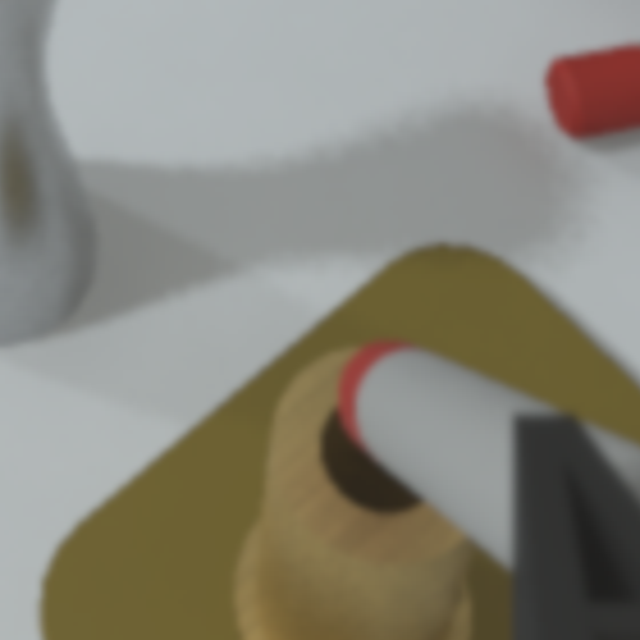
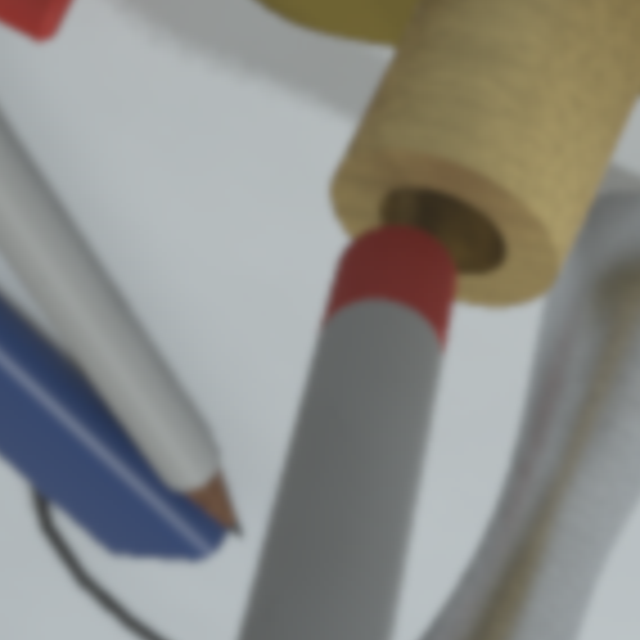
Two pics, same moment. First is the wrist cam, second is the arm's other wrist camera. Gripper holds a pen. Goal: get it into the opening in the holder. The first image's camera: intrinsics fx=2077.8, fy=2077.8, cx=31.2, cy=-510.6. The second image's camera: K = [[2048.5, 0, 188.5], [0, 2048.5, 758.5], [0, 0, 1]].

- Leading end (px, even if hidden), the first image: (390, 397)
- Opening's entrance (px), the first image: (380, 451)
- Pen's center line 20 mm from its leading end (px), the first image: (429, 421)
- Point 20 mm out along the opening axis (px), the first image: (400, 348)
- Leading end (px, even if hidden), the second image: (397, 274)
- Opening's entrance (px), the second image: (442, 232)
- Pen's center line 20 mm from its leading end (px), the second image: (367, 406)
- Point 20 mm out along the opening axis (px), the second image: (348, 430)
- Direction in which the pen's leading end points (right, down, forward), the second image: [0.19, -0.68, 0.71]
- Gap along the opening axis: 3.7 mm
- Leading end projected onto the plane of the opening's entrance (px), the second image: (413, 239)
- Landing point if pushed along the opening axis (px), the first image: (387, 415)

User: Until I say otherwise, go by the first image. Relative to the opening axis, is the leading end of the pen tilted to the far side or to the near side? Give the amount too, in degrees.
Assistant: 30° to the far side

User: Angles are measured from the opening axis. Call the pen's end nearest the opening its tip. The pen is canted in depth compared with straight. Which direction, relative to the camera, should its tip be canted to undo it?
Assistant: Toward the camera

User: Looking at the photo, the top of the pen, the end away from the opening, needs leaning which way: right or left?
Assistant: left

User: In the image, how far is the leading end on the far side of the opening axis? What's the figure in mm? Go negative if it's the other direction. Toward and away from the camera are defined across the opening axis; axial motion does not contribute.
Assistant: +3.6
